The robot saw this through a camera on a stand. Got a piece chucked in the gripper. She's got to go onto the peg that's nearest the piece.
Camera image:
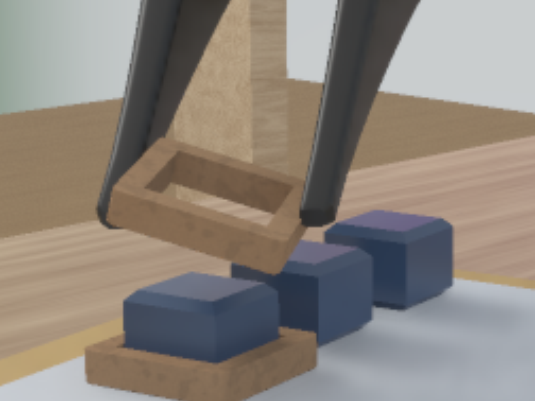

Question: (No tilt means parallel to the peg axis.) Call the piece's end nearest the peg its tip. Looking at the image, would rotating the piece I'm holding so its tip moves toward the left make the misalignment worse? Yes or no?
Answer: Yes
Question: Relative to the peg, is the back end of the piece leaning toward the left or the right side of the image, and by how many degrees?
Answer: Toward the right side, 13 degrees
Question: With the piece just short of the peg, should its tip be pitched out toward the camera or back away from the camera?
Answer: Out toward the camera
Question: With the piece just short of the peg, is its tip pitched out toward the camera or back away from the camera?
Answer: Back away from the camera
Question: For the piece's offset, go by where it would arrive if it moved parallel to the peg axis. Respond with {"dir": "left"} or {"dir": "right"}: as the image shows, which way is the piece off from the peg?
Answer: {"dir": "right"}
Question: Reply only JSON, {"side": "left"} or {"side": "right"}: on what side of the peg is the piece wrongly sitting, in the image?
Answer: {"side": "right"}
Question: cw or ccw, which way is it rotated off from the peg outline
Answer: ccw
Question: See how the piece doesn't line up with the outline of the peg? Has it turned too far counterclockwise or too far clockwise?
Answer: counterclockwise
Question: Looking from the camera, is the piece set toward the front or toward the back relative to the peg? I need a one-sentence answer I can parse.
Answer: It is set toward the front.
